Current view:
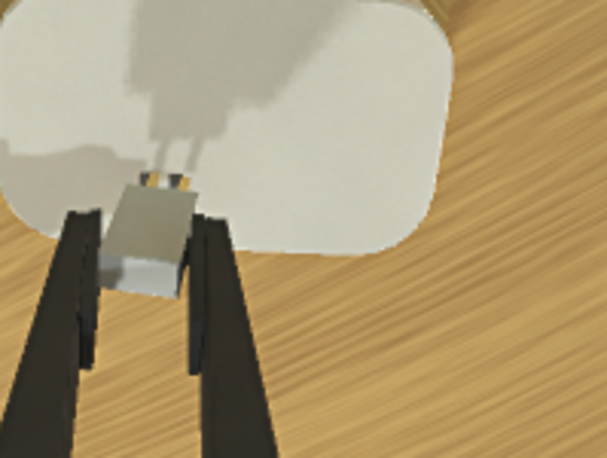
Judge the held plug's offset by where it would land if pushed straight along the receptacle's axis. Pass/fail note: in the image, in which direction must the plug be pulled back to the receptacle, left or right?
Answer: Left
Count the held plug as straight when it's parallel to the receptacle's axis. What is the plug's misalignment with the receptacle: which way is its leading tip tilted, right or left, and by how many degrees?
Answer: Right, 6.3 degrees
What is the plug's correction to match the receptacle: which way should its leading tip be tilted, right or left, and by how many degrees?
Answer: Left, 6.3 degrees
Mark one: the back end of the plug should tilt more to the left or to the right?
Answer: right
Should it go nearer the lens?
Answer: No
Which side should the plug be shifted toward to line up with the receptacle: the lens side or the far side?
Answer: the far side
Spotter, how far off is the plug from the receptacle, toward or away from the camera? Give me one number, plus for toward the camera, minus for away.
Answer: +1 mm
